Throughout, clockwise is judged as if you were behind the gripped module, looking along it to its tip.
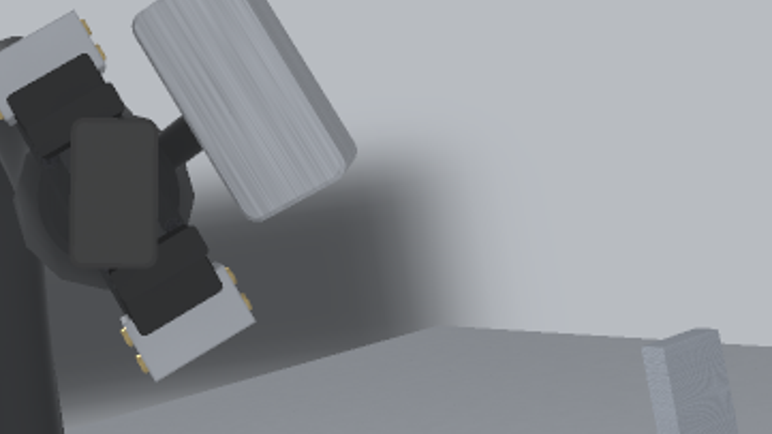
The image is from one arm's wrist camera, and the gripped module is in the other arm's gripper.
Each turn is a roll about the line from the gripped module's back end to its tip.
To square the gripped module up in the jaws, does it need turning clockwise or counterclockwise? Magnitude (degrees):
31 degrees clockwise
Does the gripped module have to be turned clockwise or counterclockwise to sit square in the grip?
clockwise
